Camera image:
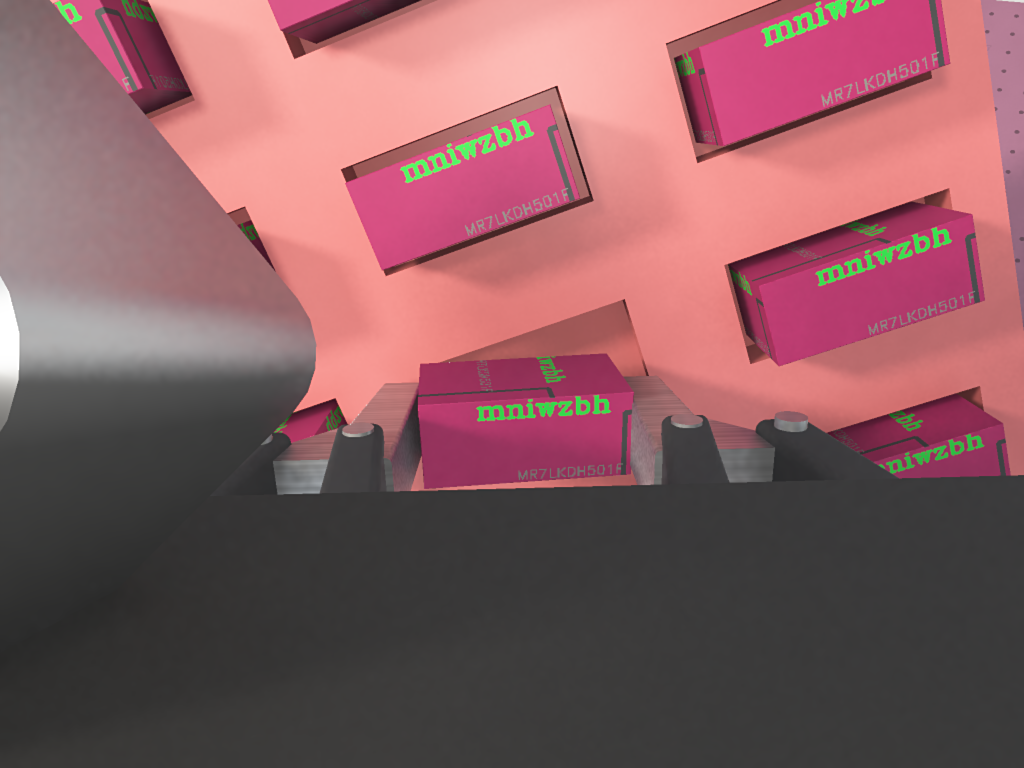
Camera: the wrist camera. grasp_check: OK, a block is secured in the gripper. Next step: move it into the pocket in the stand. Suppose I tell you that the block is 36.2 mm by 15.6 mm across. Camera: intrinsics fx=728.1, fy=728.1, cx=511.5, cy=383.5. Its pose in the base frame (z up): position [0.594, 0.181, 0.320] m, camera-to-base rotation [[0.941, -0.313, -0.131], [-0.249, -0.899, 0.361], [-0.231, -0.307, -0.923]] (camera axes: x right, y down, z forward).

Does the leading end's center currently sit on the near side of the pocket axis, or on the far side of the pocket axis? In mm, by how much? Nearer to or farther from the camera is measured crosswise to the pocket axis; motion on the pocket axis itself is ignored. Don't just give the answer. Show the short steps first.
Leading end at [515, 395], pocket at [540, 381]
Gap along the axis ≈ 2.4 mm
Pushed straight in, it lands at [515, 391]
Its miss has a component of 10.0 px to the far side
Scale that way ≈ 4.7 px/mm
Offset = 10.0 / 4.7 = 2.1 mm
Answer: Far side, 2.1 mm

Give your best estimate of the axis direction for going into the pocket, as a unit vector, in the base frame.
[0.00, 0.64, -0.77]

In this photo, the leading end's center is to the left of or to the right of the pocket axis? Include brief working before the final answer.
Leading end at [515, 395], pocket at [540, 381]
Gap along the axis ≈ 2.4 mm
Pushed straight in, it lands at [515, 391]
Its miss has a component of 24.8 px left
Scale that way ≈ 5.01 px/mm
Offset = 24.8 / 5.01 = 5.0 mm
Answer: Left

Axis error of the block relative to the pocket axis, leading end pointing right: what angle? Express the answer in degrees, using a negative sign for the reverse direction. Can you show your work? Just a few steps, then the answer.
Leading end at [515, 395]
20 mm back along its center line: [527, 438]
If it were straight, that would be at [513, 437]
The difference has a component of 13.8 px right
At about 5.83 px/mm, that's 13.8 / 5.83 = 2.4 mm
Its tail end leans asin(2.4 / 20) = 7° that way, so its leading end points left
Answer: -7

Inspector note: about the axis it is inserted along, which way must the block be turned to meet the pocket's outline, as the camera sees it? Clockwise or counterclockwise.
counterclockwise

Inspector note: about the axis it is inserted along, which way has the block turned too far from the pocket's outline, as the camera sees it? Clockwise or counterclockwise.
clockwise

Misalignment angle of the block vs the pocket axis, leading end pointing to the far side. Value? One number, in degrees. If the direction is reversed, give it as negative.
-1
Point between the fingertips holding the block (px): [521, 410]
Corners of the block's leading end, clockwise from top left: [419, 363], [606, 353], [604, 426], [425, 437]
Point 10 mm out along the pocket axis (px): [541, 399]
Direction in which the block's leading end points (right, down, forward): [-0.10, -0.35, 0.93]
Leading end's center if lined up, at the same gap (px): [540, 385]
